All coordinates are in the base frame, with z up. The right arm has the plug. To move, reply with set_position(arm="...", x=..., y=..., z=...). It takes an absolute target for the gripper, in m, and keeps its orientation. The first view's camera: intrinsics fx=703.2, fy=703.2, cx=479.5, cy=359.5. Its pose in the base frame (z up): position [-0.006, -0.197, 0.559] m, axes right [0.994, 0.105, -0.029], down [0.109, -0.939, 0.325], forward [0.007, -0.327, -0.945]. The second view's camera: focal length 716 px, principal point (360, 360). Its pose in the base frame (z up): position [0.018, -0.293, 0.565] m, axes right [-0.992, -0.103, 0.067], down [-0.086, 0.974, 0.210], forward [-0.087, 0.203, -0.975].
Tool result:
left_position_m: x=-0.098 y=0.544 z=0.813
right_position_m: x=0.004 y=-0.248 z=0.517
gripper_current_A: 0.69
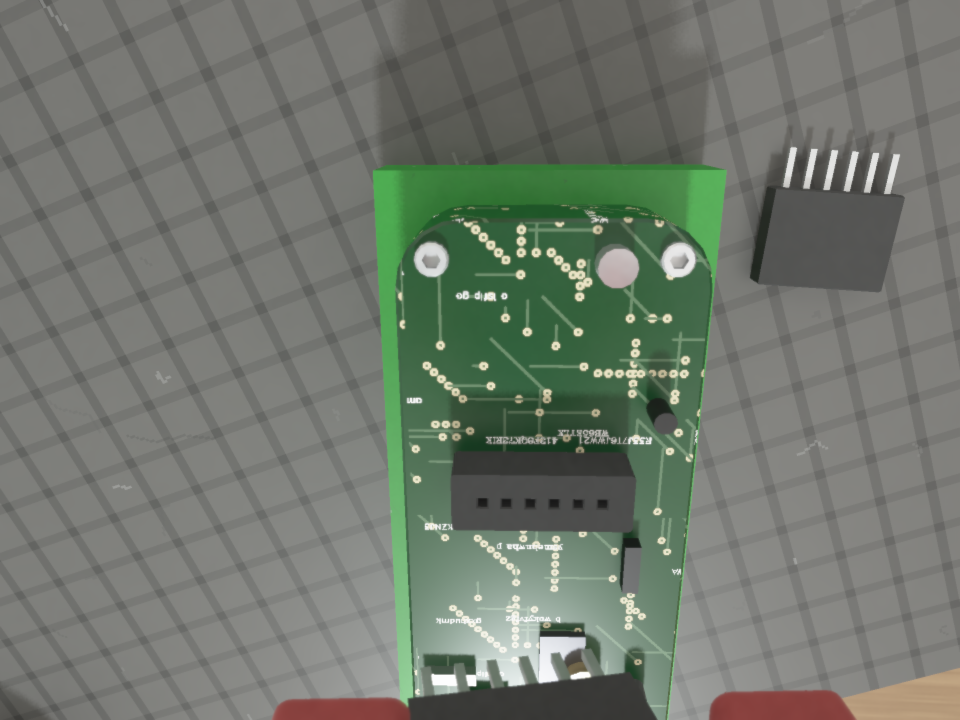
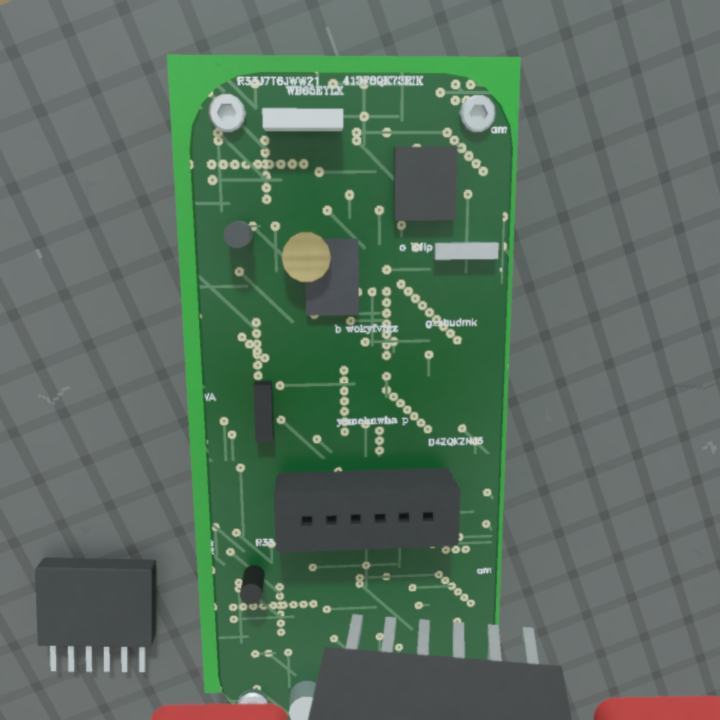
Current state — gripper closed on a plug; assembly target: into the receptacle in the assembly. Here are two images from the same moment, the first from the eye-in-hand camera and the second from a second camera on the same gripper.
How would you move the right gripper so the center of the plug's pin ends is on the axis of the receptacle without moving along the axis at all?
set_position(arm="right", x=0.009, y=-0.246, z=0.517)

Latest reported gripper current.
0.69 A

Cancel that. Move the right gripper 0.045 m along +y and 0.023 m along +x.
set_position(arm="right", x=0.027, y=-0.203, z=0.517)
